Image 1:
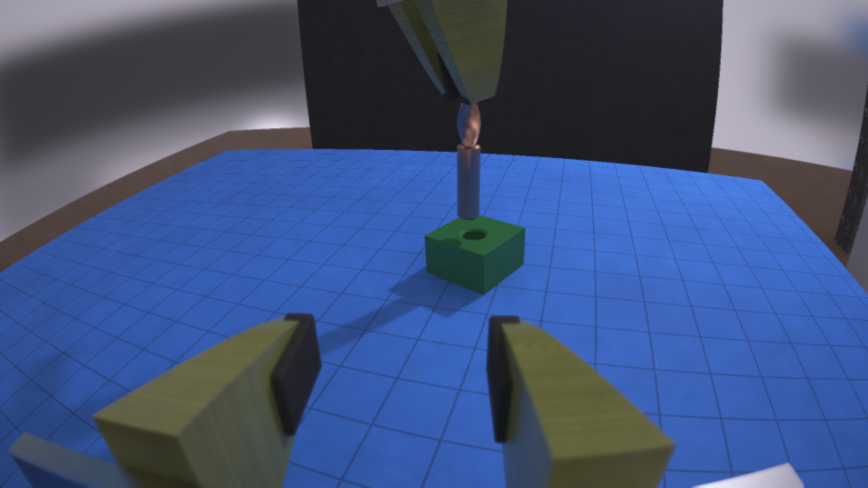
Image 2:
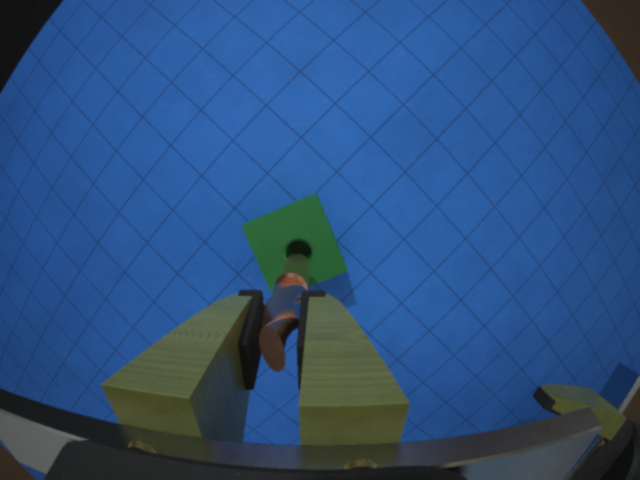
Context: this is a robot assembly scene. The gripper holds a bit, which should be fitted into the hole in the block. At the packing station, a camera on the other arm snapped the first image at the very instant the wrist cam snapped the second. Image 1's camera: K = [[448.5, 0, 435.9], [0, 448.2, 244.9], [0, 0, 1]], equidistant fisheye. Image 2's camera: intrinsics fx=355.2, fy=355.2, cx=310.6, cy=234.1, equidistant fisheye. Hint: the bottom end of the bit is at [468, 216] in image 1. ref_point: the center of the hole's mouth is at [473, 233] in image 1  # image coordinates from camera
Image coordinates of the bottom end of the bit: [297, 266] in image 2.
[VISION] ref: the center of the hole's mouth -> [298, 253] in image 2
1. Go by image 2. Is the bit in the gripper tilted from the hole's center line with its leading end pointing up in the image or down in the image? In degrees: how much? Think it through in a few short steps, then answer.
Leading end at [297, 266]
50 mm back along its center line: [288, 297]
If it were straight, that would be at [288, 301]
The difference has a component of 4.0 px up in the image
At about 2.73 px/mm, that's 4.0 / 2.73 = 1.5 mm
Its rear end leans asin(1.5 / 50) = 2° that way, so its leading end points down in the image
Final answer: down, 2°

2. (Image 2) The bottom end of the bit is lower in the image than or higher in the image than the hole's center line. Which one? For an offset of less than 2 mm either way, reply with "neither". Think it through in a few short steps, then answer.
Leading end at [297, 266], hole at [298, 253]
Gap along the axis ≈ 11.5 mm
Pushed straight in, it lands at [298, 260]
Its miss has a component of 6.8 px down in the image
Scale that way ≈ 1.91 px/mm
Offset = 6.8 / 1.91 = 3.6 mm
Final answer: lower
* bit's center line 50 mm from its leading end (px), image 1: [468, 127]
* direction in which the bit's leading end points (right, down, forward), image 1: [0.02, 0.90, 0.44]
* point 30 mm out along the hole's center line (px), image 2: [294, 268]
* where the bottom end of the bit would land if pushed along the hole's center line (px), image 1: [468, 235]

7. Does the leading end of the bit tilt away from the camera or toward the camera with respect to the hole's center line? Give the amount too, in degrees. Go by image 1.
toward, 1°
